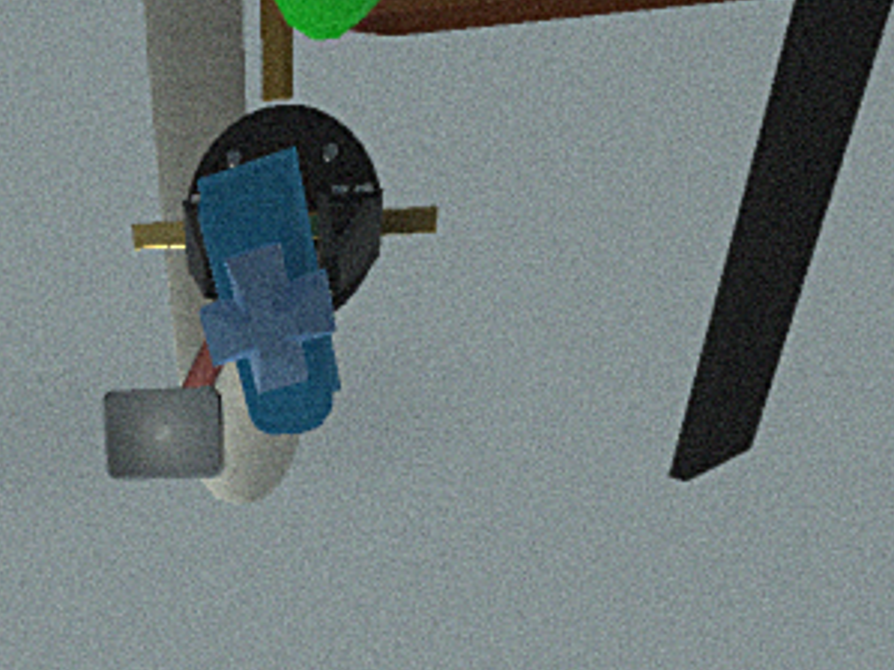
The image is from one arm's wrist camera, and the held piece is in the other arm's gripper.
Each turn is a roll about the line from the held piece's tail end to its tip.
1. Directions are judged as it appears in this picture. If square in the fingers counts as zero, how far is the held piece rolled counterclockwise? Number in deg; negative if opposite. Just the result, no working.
12.8

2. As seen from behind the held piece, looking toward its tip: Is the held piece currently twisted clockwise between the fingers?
Yes

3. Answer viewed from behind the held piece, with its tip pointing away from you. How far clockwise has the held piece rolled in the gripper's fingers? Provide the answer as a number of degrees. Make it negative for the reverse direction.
12.8

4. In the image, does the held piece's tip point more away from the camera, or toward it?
Toward
